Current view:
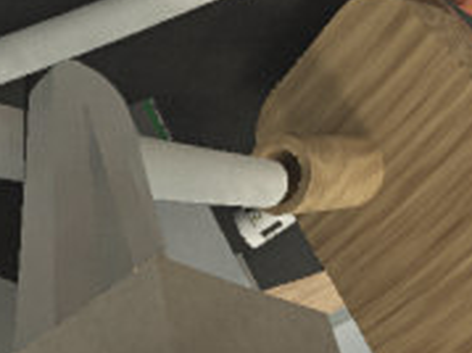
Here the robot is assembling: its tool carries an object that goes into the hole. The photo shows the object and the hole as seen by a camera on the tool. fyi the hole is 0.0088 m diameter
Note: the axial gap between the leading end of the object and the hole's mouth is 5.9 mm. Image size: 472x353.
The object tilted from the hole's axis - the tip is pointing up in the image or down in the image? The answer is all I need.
Down

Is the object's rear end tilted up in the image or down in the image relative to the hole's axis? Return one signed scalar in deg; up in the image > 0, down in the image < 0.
5

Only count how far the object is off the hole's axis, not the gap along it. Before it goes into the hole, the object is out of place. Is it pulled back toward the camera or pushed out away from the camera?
Pulled back

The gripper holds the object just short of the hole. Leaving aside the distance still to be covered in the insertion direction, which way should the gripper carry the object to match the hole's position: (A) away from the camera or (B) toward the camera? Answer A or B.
A

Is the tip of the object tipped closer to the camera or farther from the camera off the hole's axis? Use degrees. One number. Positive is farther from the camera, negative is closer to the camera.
8
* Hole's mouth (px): x=277, y=174
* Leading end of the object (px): x=266, y=183
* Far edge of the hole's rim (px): x=258, y=175
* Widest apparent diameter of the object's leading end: 48 px
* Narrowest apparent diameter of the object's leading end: 40 px
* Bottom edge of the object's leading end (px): x=265, y=207
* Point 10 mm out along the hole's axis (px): x=239, y=175
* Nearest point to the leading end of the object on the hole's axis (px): x=255, y=175
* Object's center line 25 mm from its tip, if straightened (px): x=152, y=186
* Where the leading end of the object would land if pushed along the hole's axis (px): x=288, y=182
